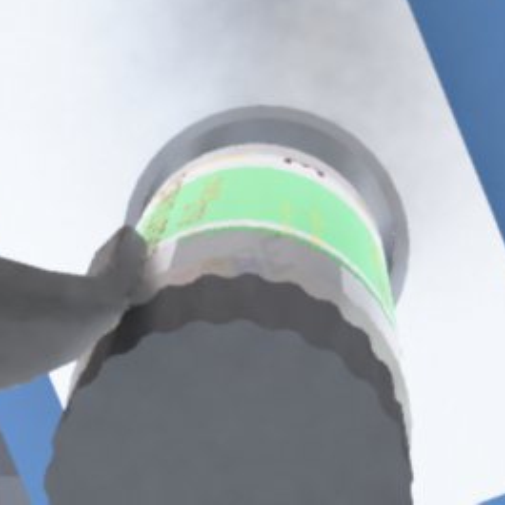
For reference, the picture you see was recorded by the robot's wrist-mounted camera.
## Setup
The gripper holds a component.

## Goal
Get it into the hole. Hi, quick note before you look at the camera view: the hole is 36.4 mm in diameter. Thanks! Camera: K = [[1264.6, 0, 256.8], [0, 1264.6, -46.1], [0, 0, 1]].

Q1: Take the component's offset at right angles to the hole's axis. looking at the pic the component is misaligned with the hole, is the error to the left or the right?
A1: to the left
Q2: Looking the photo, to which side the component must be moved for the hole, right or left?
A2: Right
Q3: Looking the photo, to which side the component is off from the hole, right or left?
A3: Left
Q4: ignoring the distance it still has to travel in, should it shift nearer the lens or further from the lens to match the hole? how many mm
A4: nearer the lens, 1 mm
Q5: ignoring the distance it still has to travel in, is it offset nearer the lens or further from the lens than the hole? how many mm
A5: further from the lens, 1 mm
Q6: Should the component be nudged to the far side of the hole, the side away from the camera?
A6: No
